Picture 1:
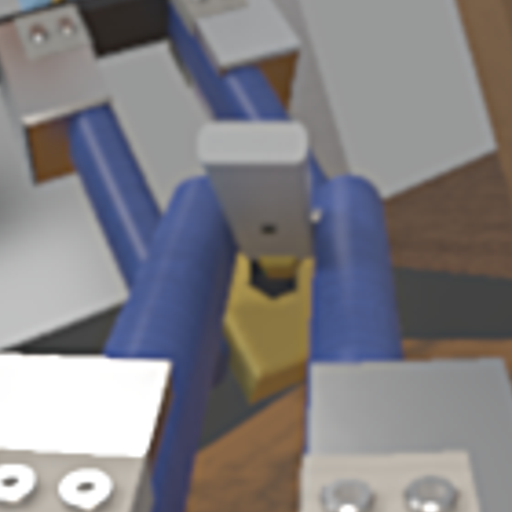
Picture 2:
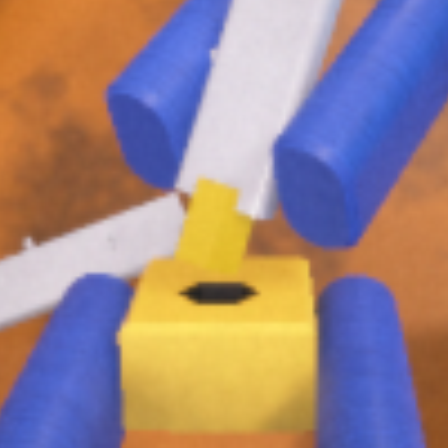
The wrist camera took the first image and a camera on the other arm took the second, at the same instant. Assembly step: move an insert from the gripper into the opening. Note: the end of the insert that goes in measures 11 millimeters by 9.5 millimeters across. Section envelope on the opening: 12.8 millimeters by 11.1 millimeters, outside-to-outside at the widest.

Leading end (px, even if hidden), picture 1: (281, 256)
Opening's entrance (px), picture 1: (273, 275)
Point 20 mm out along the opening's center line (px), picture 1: (286, 228)
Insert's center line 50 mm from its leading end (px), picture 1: (261, 182)
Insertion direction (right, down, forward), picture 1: [-0.20, 0.62, 0.76]
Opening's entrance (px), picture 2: (219, 292)
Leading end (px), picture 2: (205, 263)
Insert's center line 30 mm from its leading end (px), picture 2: (264, 69)
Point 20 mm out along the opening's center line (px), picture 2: (217, 162)
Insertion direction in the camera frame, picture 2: [-0.01, 0.98, 0.20]
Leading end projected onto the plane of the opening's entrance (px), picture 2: (206, 295)
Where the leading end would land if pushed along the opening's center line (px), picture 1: (278, 266)
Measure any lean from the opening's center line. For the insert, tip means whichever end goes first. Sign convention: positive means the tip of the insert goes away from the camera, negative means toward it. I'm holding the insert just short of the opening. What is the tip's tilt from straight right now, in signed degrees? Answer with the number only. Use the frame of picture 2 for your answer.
-7
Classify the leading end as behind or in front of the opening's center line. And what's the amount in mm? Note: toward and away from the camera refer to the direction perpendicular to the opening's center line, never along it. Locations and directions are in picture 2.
In front, 1.3 mm
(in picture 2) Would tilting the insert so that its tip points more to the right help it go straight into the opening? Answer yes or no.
yes
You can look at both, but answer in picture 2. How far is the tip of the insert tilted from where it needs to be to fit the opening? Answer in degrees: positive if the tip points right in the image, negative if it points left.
-18°
